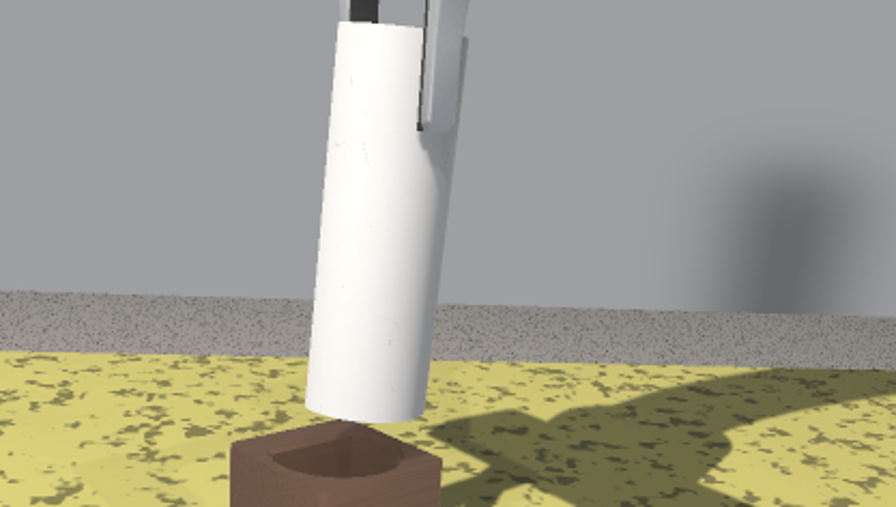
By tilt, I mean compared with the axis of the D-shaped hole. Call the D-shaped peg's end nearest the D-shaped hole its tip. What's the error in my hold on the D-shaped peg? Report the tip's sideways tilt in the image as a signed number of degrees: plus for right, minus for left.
-2°
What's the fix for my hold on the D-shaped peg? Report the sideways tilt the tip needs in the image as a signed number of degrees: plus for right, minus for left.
2°
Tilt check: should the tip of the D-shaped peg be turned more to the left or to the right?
right
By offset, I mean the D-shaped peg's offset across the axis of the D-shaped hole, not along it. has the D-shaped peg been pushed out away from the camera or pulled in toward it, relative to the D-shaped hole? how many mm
pushed out away from the camera, 5.5 mm
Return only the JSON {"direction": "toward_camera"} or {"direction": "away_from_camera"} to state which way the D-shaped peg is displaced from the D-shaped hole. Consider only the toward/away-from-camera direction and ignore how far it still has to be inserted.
{"direction": "away_from_camera"}
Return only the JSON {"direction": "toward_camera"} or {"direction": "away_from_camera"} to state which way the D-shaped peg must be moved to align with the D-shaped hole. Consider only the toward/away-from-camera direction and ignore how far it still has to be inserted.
{"direction": "toward_camera"}
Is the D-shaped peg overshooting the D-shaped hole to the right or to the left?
right
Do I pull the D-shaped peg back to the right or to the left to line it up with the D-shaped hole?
left
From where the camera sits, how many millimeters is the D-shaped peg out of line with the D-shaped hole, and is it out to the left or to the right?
5.4 mm, to the right
